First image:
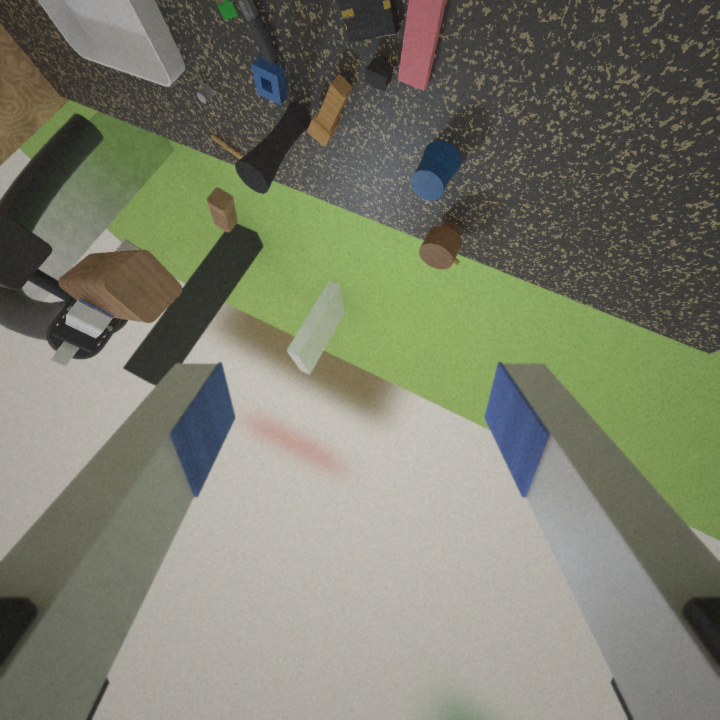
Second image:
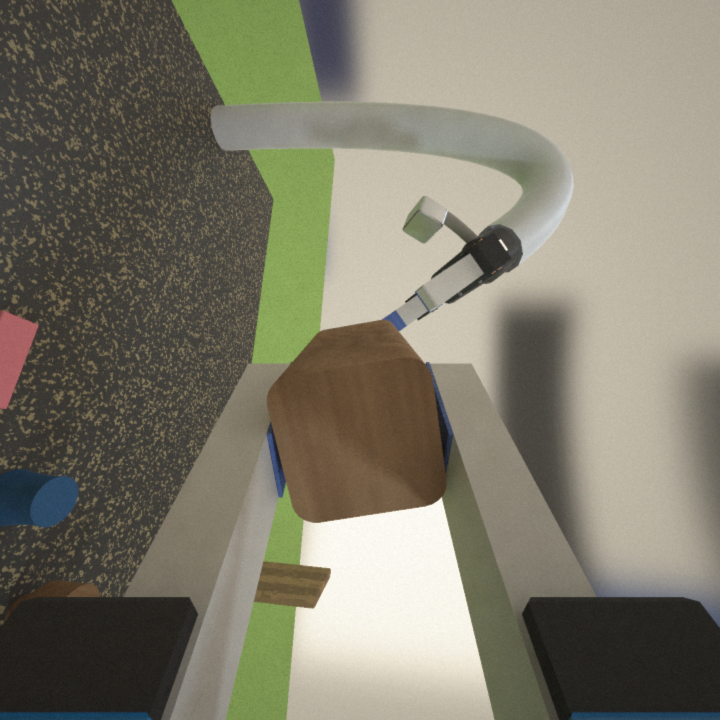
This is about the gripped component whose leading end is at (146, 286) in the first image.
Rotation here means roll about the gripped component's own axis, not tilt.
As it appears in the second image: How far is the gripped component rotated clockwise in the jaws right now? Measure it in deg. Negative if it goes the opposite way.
-9.9
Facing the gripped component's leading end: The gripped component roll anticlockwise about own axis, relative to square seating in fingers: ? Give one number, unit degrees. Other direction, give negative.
-9.9
